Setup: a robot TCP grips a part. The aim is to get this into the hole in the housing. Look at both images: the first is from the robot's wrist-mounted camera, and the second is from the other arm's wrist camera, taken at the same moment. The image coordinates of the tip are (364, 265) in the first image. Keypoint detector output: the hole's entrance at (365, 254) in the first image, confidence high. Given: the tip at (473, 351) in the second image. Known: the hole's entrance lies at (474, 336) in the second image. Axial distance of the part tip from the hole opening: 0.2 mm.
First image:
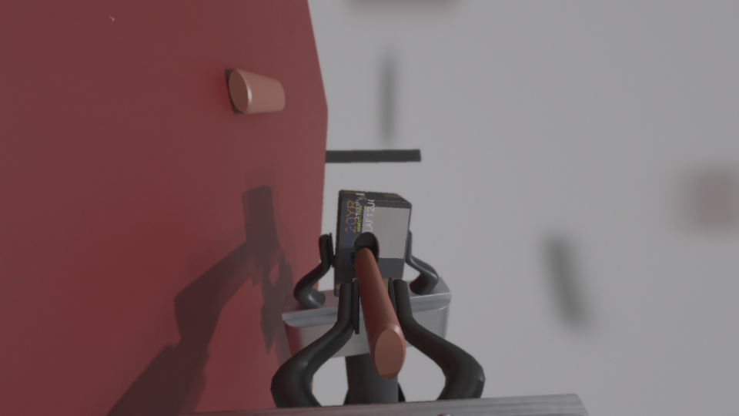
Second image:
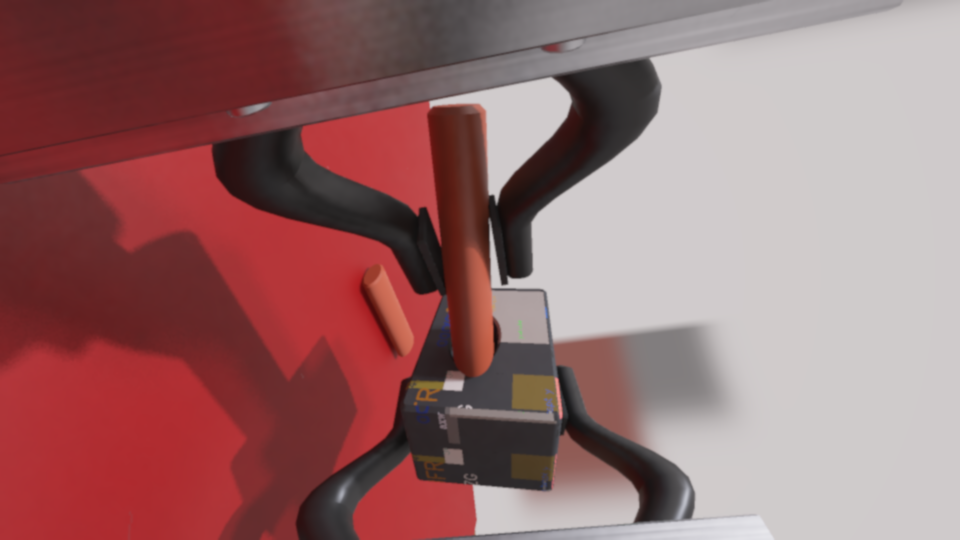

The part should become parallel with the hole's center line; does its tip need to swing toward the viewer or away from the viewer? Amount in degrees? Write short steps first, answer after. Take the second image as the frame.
Tip at (473, 351)
50 mm back along its center line: (460, 170)
If it were straight, that would be at (460, 170)
The difference has a component of 0.0 px away from the viewer
At about 0.97 px/mm, that's 0.0 / 0.97 = 0.0 mm
Its tail end leans asin(0.0 / 50) = 0° that way
=> 0°
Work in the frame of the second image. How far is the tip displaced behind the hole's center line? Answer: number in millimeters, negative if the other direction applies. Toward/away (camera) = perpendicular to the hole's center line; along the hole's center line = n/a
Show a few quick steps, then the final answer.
The second image: tip at (473, 351), hole at (474, 336)
The first image: tip at (364, 265), hole at (365, 254)
Let g be the gap along the axis, d the offset away from the second image's camera, and s the offset to the right in the second image
s ≈ -0.7 mm
In the second image it looks -4.1 mm out along the axis: 0.77 g + 0.64 d = -4.1
In the first image it looks 5.9 mm out along the axis: 0.41 g - 0.89 d + 0.17 s = 5.9
Solving: g = 0.2 mm, d = -6.7 mm
=> -6.7
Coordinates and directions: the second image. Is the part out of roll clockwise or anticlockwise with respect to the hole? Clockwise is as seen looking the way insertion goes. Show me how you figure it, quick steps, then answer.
Across its tip, its midline runs from (457, 352) to (489, 350)
Matched to the hole, that would run from (457, 350) to (489, 352)
So it's rolled about 8° anticlockwise
=> anticlockwise
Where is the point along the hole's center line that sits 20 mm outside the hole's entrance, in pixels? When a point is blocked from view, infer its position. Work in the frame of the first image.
(370, 271)
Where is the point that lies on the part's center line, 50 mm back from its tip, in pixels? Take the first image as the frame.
(381, 328)
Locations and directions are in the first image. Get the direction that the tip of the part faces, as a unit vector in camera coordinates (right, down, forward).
[-0.15, -0.24, 0.96]
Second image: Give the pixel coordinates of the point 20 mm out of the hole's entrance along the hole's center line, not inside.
(471, 279)
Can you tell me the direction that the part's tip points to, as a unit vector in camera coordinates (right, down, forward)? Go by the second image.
[0.04, 0.87, 0.49]
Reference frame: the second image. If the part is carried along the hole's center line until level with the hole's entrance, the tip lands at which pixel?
(473, 351)
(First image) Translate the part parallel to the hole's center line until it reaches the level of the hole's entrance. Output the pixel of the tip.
(364, 265)
